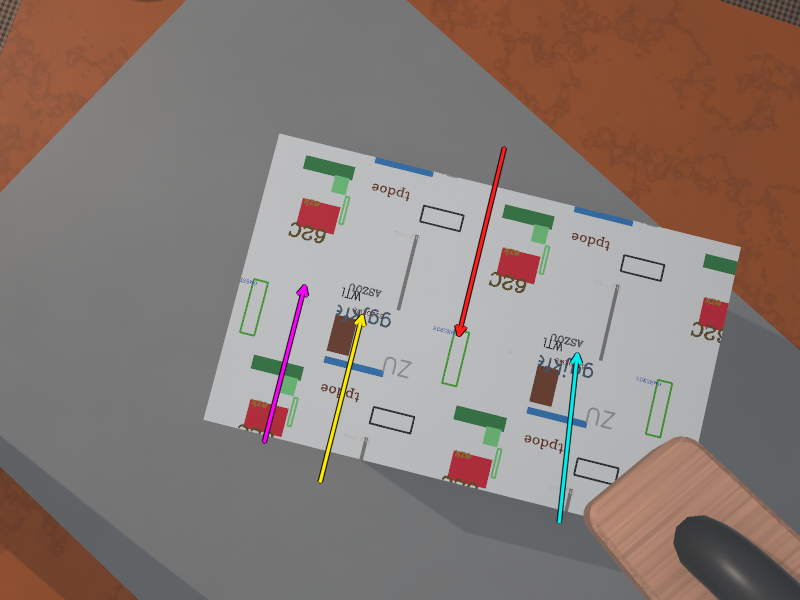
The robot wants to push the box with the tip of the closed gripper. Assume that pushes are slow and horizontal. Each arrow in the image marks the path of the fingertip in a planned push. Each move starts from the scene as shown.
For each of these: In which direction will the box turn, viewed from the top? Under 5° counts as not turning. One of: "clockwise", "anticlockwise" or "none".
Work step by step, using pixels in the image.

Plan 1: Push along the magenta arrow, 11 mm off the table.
Center of mass: (462, 330)
Path: (264, 441) to (304, 286)
Looking along the push, its line passes 89 mm left of the center of mass.
Pushing on the left turns it clockwise.
Answer: clockwise

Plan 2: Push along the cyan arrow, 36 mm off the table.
Center of mass: (462, 330)
Path: (559, 521) to (577, 354)
Looking along the push, its line passes 59 mm right of the center of mass.
Pushing on the right turns it counterclockwise.
Answer: anticlockwise
